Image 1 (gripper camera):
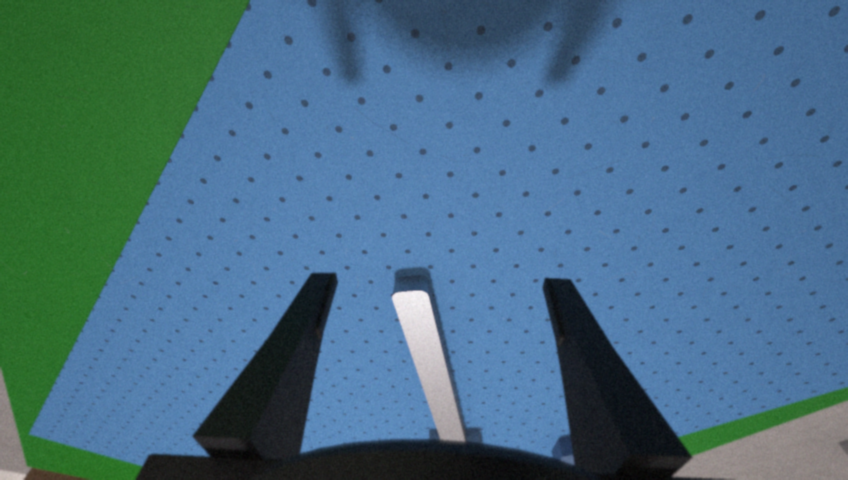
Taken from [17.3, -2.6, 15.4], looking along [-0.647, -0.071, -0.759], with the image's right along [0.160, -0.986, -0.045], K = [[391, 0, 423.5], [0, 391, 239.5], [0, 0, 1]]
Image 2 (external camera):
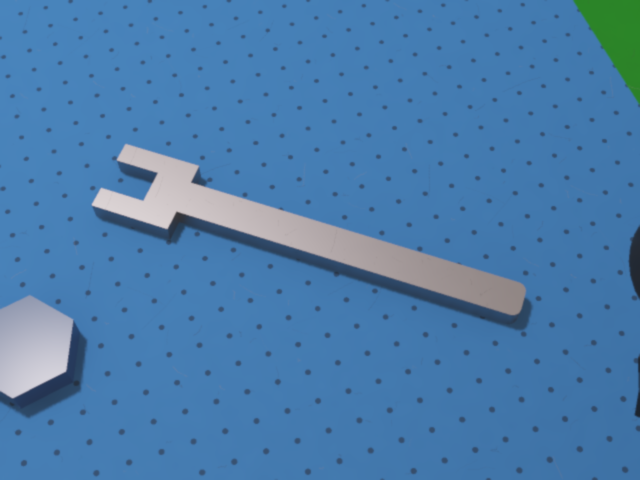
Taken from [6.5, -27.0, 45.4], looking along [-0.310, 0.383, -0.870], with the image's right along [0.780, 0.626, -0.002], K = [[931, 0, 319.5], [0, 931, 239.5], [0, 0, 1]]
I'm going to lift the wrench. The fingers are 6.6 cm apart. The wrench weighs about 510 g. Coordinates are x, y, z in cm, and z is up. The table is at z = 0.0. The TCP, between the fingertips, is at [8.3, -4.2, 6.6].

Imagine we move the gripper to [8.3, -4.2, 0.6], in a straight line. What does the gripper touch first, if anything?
Nothing

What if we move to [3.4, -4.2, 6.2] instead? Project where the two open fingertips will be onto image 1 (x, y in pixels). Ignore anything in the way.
[337, 349] and [498, 354]

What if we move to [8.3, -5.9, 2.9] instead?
[401, 215] and [568, 218]

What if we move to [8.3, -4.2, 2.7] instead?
[358, 206] and [524, 209]

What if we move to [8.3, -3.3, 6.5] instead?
[310, 269] and [514, 274]

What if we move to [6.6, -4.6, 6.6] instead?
[347, 310] and [536, 316]

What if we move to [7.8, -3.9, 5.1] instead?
[339, 255] and [523, 259]

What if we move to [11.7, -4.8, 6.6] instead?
[362, 193] and [612, 197]
